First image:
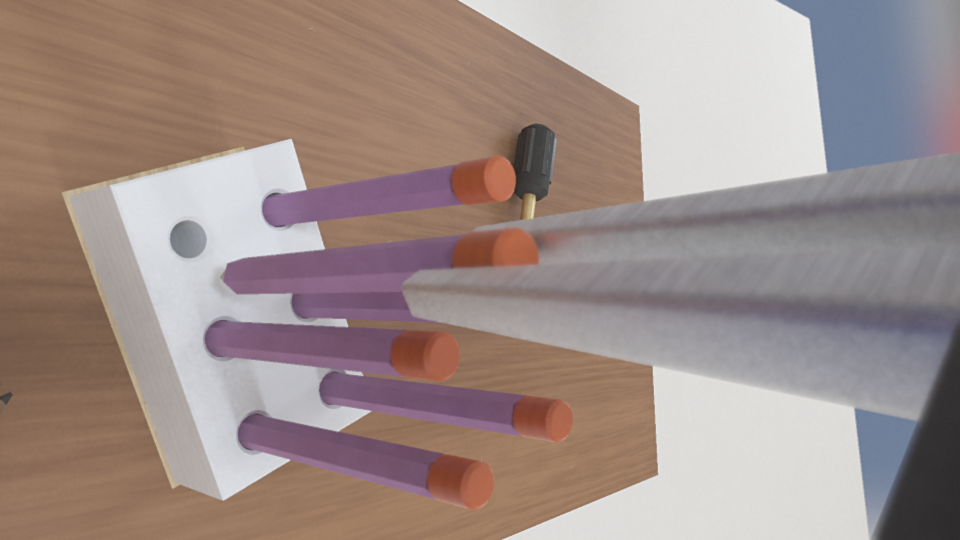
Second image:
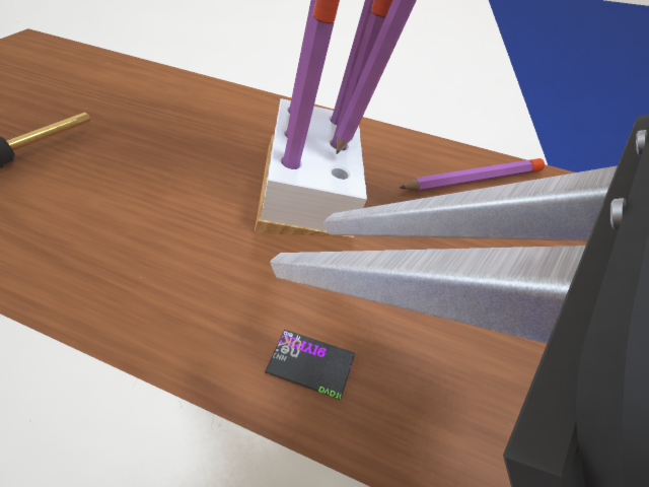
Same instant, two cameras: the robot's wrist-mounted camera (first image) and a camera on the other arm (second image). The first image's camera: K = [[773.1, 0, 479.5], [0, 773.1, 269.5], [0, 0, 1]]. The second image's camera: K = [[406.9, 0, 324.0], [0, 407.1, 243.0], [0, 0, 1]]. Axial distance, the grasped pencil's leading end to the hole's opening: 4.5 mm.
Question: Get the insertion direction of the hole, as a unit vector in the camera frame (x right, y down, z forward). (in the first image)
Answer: [-0.72, 0.02, 0.70]
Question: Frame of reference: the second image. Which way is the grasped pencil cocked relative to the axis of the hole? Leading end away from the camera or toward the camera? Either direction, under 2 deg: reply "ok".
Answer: ok
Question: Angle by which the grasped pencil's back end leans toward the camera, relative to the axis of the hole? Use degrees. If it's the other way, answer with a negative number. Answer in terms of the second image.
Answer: 1
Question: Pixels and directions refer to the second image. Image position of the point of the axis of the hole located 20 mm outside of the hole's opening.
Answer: (349, 145)
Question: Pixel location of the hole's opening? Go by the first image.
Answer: (190, 239)
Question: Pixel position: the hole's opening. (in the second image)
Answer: (340, 172)
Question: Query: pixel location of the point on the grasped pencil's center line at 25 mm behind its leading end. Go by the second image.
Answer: (351, 120)
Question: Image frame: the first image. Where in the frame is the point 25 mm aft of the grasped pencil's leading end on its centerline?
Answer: (258, 274)
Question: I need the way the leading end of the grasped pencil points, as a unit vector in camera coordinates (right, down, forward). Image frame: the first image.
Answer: [-0.65, 0.03, 0.76]
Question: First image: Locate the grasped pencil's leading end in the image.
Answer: (221, 277)
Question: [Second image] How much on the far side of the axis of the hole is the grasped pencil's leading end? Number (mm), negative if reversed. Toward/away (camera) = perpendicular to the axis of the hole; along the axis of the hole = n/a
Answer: 12
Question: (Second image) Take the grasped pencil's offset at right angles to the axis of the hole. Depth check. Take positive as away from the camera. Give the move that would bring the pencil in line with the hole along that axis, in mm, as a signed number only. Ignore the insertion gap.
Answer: -12
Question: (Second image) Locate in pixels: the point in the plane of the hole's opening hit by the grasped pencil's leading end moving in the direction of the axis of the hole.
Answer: (334, 159)
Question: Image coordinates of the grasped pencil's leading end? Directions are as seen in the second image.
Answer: (336, 153)
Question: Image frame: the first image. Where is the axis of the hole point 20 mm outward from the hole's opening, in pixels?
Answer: (224, 235)
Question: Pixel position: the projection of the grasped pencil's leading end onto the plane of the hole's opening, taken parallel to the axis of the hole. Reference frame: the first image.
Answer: (214, 277)
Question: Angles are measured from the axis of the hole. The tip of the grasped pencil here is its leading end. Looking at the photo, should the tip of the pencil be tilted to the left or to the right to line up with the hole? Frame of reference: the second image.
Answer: To the right.
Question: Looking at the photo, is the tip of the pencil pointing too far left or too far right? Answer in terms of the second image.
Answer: It's pointing too far left.
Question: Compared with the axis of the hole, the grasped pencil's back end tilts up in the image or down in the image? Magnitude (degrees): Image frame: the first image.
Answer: up, 1 deg
